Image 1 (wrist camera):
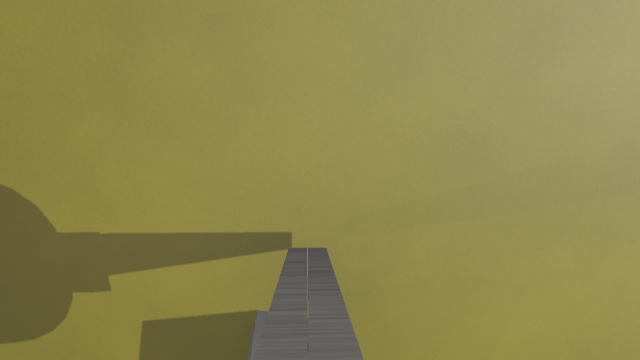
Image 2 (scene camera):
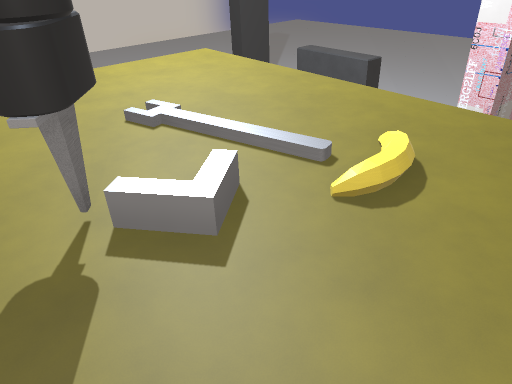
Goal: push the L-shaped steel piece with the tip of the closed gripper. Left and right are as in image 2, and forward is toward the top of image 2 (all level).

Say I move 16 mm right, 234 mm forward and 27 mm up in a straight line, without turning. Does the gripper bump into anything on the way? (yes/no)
no
